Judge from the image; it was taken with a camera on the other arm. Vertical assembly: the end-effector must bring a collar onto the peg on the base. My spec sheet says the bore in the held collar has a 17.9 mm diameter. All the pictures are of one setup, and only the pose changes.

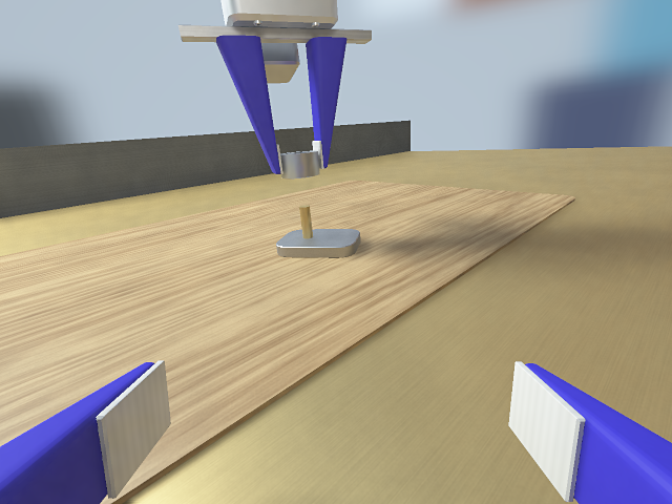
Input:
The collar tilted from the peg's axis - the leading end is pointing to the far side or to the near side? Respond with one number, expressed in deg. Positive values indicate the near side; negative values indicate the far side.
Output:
0
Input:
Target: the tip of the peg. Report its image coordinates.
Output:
(304, 206)
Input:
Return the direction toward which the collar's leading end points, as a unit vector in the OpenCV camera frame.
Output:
[0.08, 0.93, 0.35]

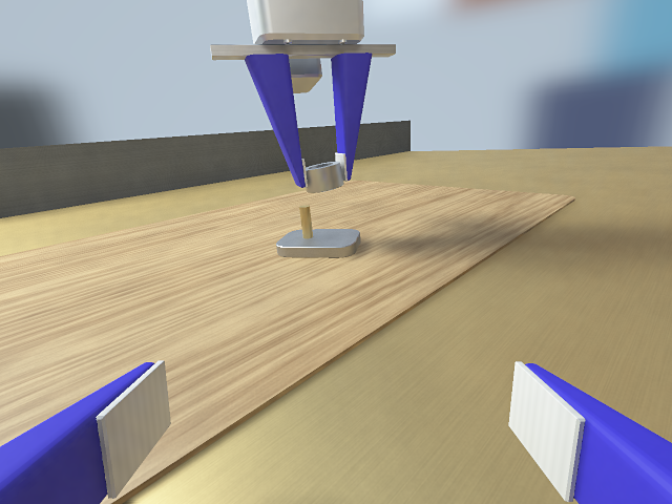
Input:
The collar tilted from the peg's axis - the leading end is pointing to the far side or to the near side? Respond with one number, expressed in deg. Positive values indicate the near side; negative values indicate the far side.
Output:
-1
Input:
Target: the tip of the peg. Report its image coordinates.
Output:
(304, 206)
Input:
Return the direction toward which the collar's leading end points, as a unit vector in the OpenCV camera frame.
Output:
[0.19, 0.91, 0.37]

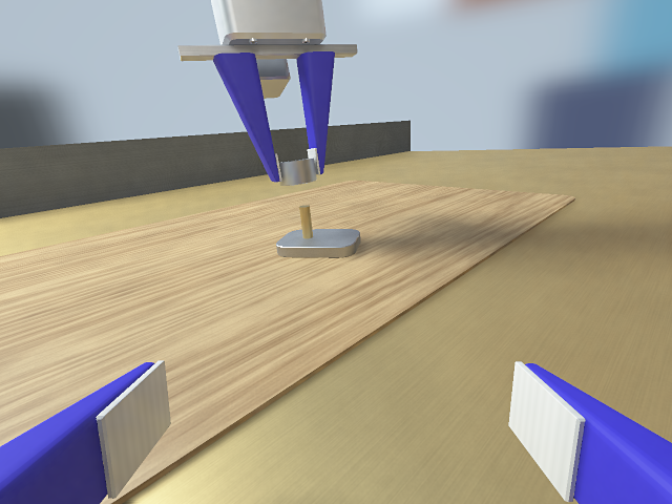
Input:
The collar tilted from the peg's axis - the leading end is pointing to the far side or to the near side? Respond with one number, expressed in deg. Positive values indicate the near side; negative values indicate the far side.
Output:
+3
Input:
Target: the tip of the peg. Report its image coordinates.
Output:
(304, 206)
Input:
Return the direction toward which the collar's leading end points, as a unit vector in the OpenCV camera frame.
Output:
[0.13, 0.94, 0.31]

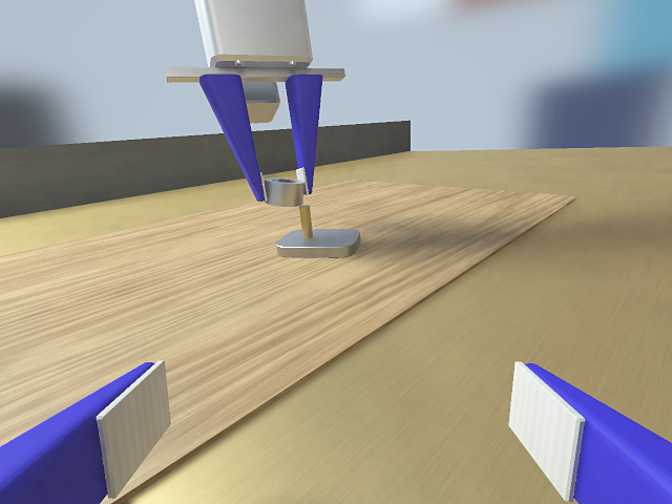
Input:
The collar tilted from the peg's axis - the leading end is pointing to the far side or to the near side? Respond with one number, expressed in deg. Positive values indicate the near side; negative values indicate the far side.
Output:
0
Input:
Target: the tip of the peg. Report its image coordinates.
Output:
(304, 206)
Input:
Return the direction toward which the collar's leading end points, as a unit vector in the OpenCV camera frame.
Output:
[-0.09, 0.94, 0.33]

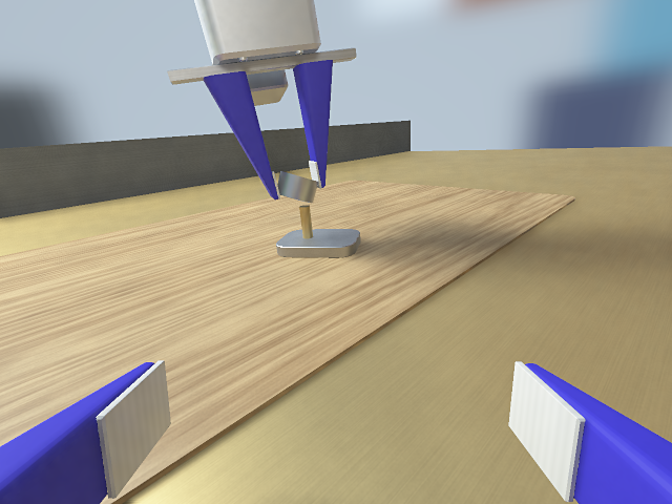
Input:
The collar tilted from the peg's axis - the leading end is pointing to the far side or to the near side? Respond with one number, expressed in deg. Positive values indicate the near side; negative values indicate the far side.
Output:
+6
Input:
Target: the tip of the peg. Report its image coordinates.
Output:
(304, 206)
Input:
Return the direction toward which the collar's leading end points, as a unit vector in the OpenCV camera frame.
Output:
[-0.27, 0.94, 0.20]

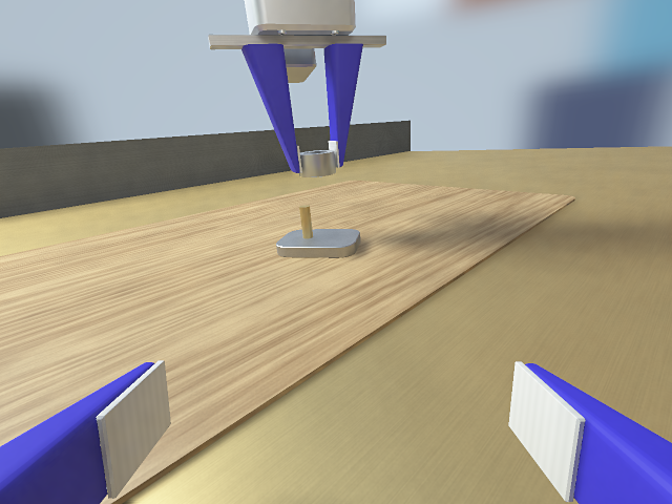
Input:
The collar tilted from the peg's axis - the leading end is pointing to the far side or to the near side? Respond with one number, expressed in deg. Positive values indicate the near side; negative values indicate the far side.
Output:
-2
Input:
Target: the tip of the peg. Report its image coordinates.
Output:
(304, 206)
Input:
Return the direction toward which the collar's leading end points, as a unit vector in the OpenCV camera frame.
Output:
[0.08, 0.92, 0.39]

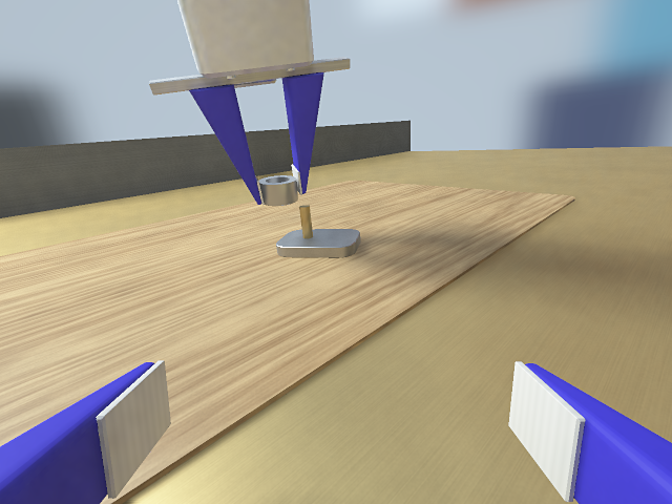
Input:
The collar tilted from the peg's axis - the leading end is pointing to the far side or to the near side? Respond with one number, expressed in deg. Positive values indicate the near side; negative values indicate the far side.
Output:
-6
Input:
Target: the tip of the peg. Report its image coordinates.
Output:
(304, 206)
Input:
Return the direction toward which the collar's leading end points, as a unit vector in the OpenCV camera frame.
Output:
[0.04, 0.89, 0.45]

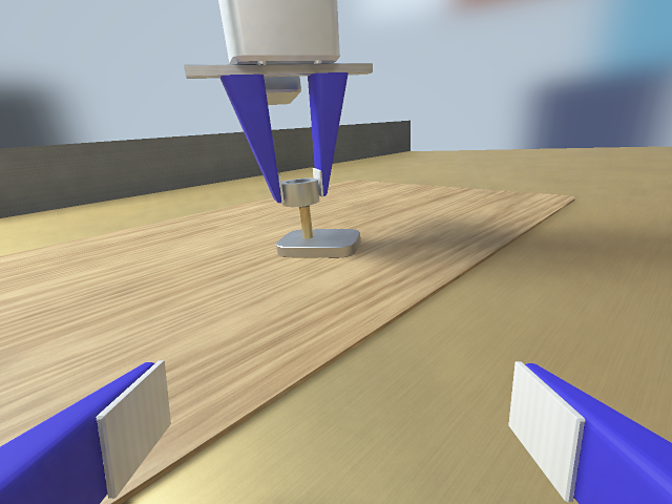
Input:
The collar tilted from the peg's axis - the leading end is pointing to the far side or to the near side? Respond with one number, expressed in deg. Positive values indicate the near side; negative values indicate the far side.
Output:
0
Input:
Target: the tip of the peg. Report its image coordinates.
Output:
(304, 206)
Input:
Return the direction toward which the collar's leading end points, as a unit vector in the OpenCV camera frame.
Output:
[0.08, 0.93, 0.35]
